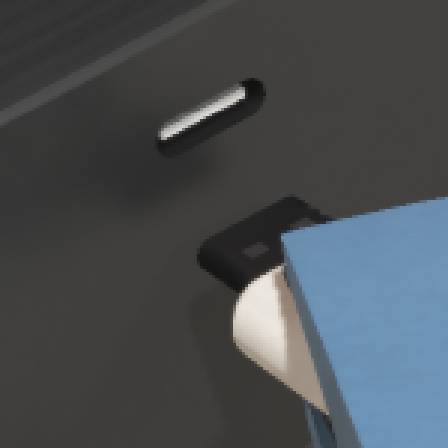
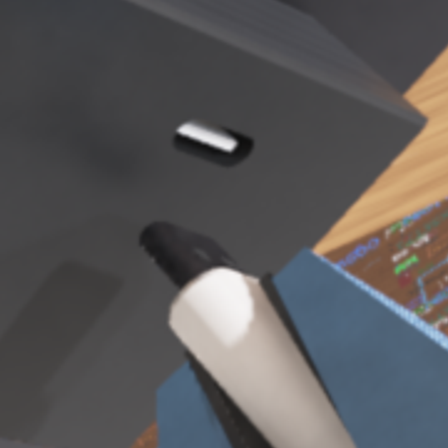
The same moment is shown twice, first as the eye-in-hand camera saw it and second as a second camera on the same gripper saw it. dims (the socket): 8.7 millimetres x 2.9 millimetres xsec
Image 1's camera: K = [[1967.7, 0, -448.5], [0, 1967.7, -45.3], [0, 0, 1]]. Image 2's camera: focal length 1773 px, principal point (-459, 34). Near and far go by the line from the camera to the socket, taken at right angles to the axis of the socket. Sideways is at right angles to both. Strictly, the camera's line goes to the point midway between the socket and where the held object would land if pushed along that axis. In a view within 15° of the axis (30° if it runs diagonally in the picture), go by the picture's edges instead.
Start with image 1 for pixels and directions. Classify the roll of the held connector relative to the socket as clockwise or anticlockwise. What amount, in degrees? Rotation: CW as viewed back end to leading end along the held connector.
Clockwise, 2 degrees

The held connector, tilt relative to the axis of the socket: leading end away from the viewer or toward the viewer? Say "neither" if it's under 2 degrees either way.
neither

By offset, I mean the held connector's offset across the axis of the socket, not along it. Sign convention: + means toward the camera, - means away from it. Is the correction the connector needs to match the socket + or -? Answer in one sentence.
The correction is +.

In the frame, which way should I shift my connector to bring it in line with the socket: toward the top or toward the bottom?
top

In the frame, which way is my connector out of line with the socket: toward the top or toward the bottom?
bottom
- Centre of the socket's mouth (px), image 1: (211, 118)
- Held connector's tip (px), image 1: (247, 231)
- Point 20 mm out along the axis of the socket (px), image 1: (439, 251)
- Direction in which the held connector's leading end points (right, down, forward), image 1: [-0.35, -0.30, 0.89]
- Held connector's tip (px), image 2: (175, 240)
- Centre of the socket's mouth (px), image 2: (214, 143)
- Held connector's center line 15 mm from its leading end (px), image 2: (315, 394)
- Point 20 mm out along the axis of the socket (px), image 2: (409, 341)
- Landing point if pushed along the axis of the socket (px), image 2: (144, 205)
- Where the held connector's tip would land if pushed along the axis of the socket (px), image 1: (210, 207)

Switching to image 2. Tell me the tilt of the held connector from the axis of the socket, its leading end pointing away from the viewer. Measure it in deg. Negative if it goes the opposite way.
0
